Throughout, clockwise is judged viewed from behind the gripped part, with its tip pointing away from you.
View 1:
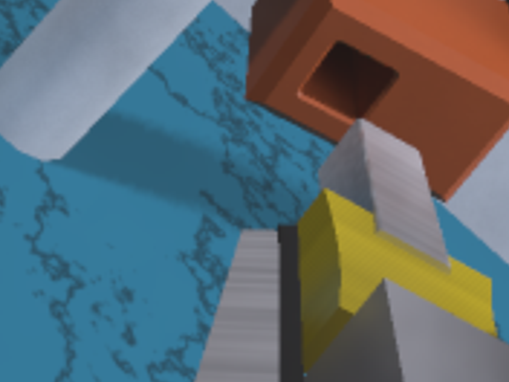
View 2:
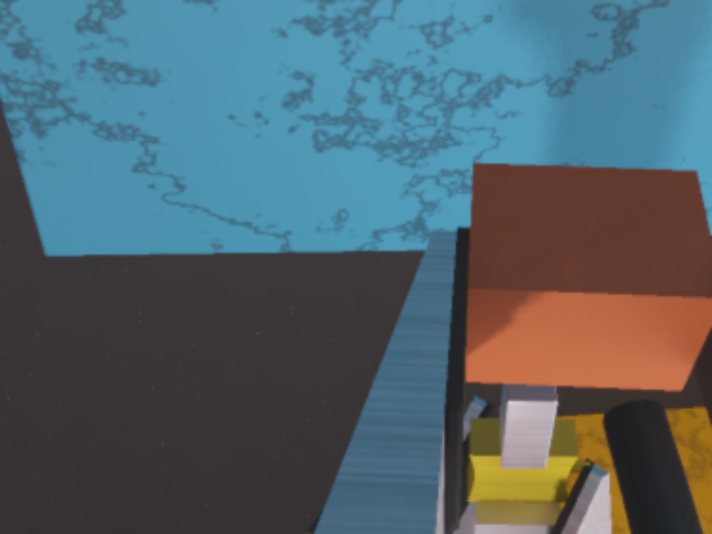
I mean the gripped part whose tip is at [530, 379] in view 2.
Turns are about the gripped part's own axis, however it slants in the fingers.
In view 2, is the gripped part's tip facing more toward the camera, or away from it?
Toward

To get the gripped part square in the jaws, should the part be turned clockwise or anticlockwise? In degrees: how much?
30 degrees anticlockwise

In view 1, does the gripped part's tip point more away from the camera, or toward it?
Away
